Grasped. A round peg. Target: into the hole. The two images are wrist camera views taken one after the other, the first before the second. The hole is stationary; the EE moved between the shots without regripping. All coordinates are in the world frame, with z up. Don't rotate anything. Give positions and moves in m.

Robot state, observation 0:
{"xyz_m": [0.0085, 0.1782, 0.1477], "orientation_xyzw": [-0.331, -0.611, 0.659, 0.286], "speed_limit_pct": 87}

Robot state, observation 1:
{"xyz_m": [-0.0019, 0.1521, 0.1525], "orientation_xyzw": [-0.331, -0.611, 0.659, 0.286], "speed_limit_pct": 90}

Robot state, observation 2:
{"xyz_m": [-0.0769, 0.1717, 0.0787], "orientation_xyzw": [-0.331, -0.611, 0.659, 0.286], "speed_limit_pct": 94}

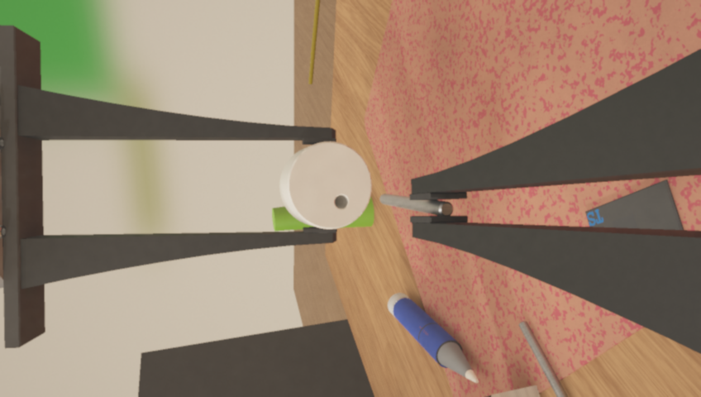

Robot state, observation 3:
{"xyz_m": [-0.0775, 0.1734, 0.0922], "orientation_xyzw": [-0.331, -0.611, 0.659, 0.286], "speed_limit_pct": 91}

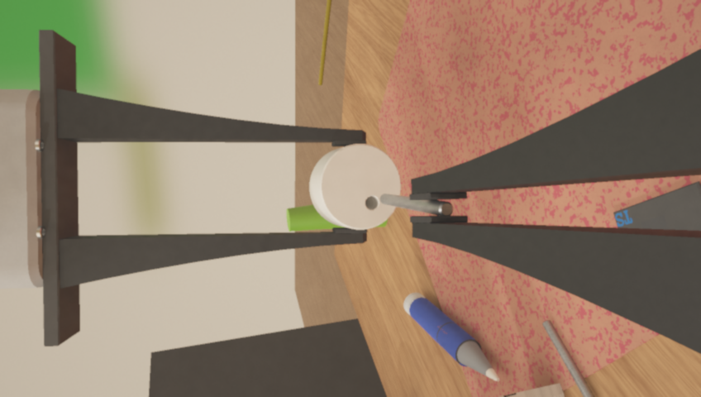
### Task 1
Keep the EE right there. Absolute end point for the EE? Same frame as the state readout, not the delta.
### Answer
[-0.0775, 0.1734, 0.0922]
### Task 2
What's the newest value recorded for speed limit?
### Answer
91%
